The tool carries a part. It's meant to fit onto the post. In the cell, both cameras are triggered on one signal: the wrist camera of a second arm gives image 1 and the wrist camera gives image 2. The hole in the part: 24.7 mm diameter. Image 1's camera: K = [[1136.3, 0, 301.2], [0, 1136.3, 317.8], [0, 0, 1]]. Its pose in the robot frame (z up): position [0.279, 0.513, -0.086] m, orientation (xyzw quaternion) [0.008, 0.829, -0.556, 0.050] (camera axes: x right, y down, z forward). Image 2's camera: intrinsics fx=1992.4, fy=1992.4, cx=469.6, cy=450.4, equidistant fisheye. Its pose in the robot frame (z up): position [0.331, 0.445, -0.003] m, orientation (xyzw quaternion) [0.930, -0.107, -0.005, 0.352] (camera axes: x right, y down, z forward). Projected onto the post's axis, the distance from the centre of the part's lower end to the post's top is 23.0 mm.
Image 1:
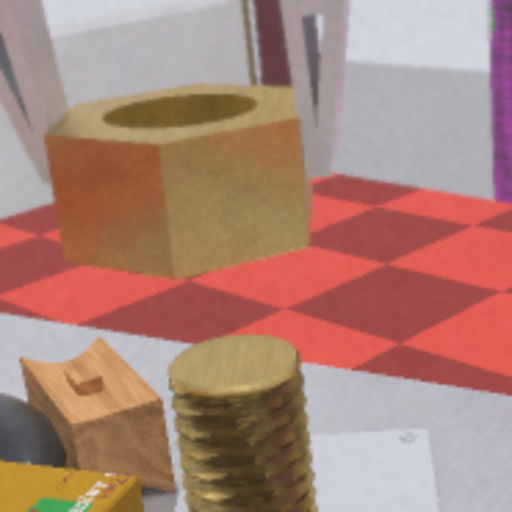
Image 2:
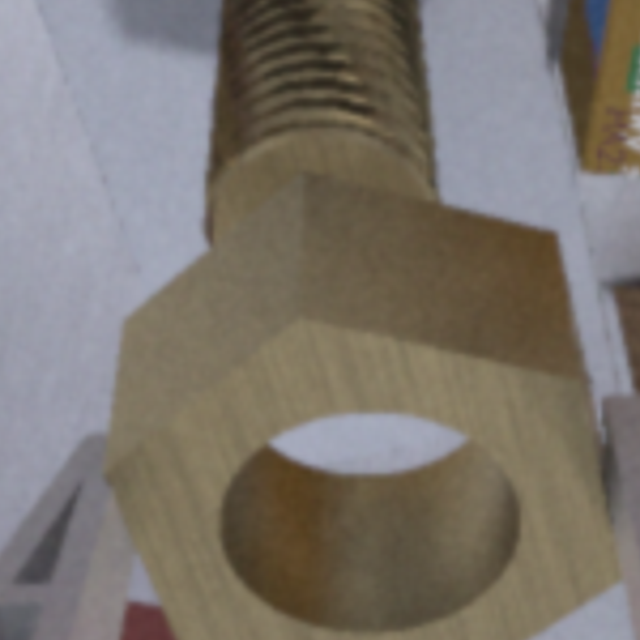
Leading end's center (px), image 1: (194, 233)
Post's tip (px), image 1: (233, 359)
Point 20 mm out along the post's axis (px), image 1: (219, 249)
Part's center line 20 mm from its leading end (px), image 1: (180, 112)
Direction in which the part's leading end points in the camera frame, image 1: [0.08, 0.92, 0.38]
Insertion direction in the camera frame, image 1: [0.09, 0.92, 0.38]
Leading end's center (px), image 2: (366, 371)
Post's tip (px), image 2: (322, 231)
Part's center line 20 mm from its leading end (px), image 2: (369, 525)
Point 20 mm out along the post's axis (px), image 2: (324, 357)
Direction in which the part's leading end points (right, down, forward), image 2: [-0.05, -0.66, 0.75]
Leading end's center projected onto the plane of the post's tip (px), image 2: (360, 225)
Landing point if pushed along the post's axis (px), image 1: (211, 360)
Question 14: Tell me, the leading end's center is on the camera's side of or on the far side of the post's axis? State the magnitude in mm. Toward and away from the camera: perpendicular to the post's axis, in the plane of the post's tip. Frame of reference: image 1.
Far side, 0.8 mm
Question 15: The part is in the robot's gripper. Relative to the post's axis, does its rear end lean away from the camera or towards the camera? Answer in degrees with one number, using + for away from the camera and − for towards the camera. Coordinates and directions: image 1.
0
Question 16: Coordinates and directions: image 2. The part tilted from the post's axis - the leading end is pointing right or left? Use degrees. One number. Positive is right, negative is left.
+1
